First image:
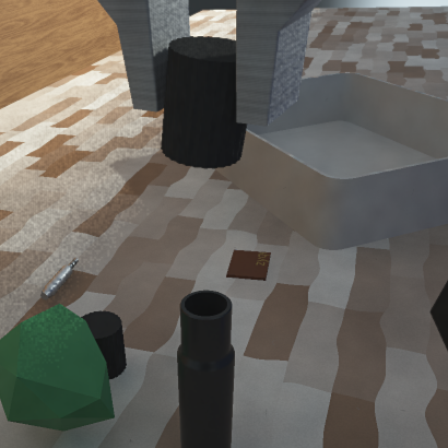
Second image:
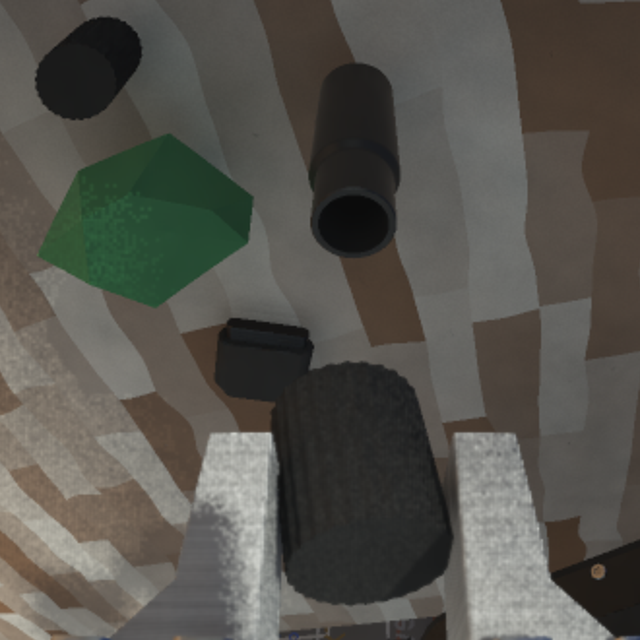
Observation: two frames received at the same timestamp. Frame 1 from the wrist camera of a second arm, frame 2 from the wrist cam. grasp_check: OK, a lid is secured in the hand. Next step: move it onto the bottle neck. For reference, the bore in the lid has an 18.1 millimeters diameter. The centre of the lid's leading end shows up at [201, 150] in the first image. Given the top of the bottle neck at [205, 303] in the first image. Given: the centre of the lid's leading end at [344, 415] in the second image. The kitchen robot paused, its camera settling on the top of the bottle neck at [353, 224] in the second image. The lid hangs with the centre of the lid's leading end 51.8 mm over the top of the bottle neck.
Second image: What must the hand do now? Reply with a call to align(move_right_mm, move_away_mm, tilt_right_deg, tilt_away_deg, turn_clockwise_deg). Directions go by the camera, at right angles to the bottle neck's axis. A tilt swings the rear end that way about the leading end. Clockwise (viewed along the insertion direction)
align(0.8, -1.1, -9, 0, 0)
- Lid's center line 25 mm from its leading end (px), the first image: [213, 53]
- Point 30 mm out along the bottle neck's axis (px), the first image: [205, 221]
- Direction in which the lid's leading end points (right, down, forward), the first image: [-0.06, 0.75, 0.66]
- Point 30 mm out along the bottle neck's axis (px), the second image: [351, 317]
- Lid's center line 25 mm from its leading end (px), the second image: [370, 558]
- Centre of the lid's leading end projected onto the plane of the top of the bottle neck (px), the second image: [349, 229]
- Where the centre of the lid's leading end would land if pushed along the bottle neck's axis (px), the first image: [201, 304]
